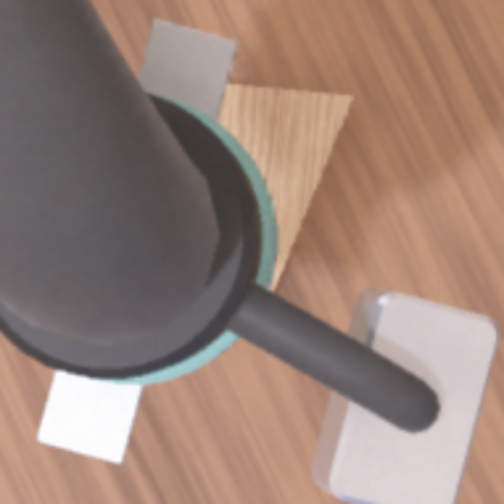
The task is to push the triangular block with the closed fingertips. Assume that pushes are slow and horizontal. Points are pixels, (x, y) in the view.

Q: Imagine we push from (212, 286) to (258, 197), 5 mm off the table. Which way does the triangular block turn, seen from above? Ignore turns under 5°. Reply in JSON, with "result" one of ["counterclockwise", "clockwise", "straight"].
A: {"result": "counterclockwise"}
